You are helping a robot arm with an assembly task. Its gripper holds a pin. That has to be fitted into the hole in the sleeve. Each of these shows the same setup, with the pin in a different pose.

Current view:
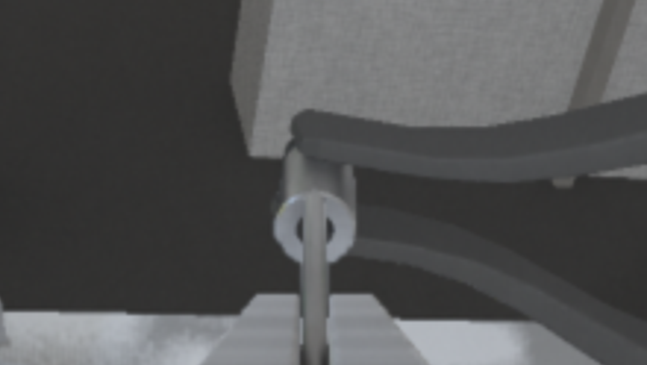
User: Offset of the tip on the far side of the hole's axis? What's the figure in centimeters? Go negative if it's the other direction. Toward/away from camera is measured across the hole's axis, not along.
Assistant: -0.58
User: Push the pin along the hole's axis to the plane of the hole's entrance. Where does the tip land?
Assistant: [314, 186]
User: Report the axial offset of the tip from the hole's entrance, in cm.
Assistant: 0.08 cm

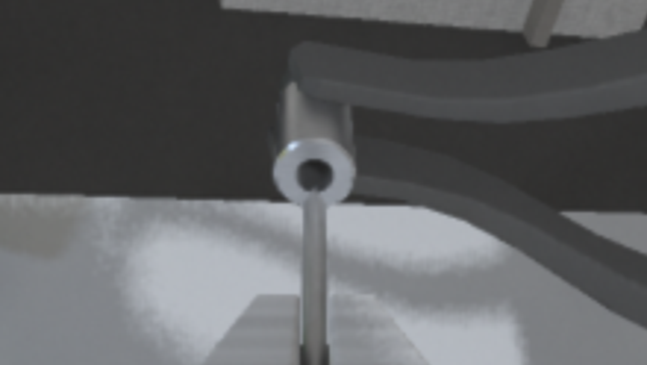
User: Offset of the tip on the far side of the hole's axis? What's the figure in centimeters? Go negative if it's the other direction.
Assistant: 0.00
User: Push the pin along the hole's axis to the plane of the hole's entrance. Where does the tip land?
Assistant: [314, 175]
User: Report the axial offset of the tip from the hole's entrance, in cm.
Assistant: 0.32 cm

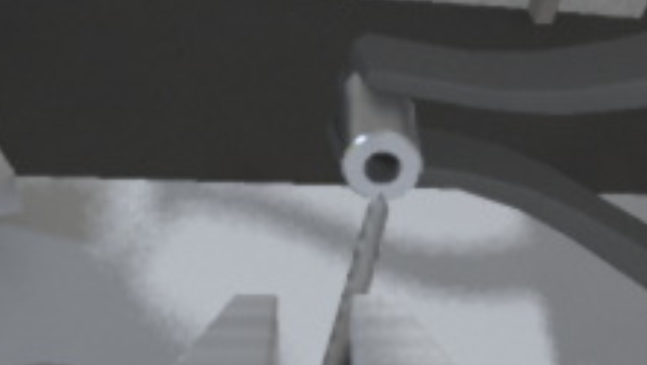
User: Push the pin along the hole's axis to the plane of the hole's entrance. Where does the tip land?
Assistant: [379, 168]
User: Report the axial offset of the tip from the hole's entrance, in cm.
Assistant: 0.63 cm

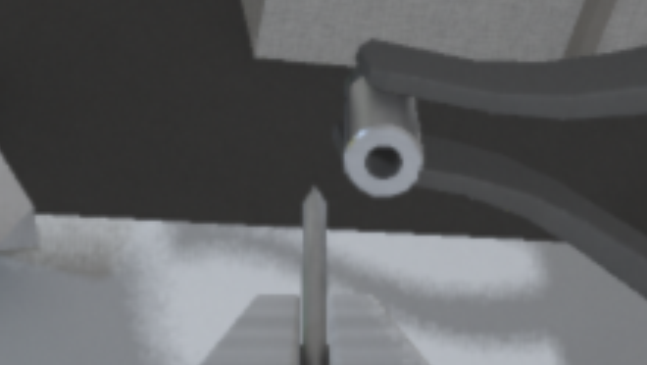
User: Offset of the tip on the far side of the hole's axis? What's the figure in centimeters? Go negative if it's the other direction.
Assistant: -0.04
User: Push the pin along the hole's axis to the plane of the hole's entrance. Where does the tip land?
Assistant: [316, 159]
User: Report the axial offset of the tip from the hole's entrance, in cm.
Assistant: 0.80 cm

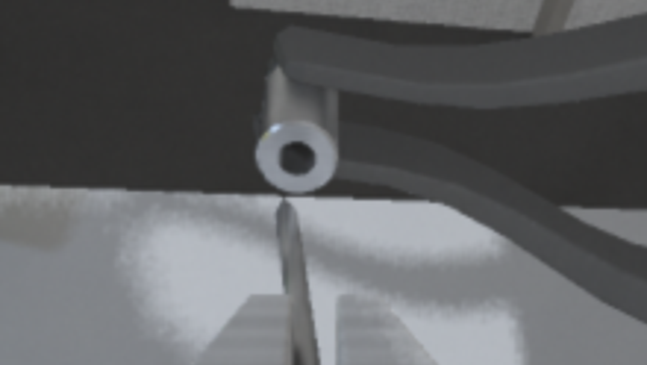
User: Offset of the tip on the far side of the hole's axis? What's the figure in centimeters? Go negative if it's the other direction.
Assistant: +0.31
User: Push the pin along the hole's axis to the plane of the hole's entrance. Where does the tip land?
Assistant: [285, 180]
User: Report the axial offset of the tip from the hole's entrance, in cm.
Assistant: 0.46 cm

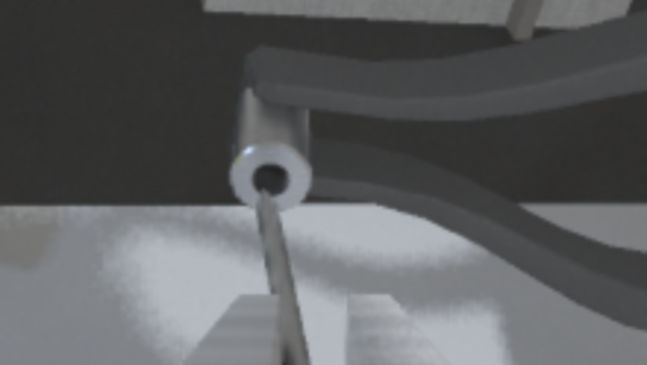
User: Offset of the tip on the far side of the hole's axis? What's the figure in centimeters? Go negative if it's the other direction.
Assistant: -0.09
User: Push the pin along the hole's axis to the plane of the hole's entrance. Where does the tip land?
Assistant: [263, 173]
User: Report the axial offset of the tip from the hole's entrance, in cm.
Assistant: 0.41 cm

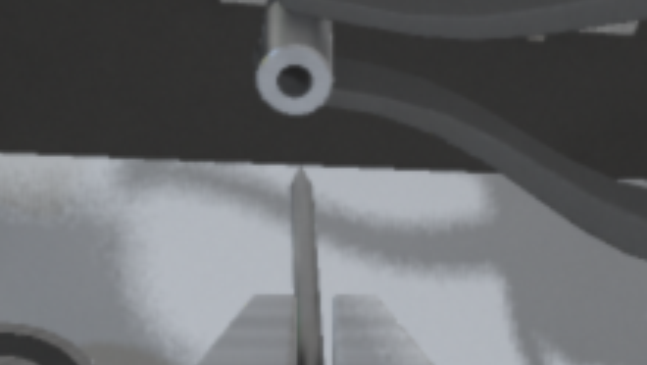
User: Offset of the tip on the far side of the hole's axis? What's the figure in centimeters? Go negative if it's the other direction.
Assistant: +0.31
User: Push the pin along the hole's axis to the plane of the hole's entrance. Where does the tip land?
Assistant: [301, 103]
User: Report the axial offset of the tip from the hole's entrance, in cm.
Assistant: 1.77 cm

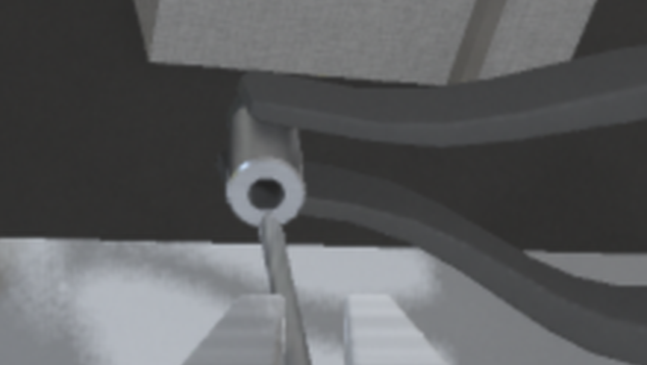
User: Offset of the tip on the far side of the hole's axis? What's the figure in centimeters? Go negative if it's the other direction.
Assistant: -0.13
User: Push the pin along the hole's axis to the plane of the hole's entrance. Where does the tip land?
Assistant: [265, 185]
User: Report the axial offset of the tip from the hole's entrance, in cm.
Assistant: 0.74 cm
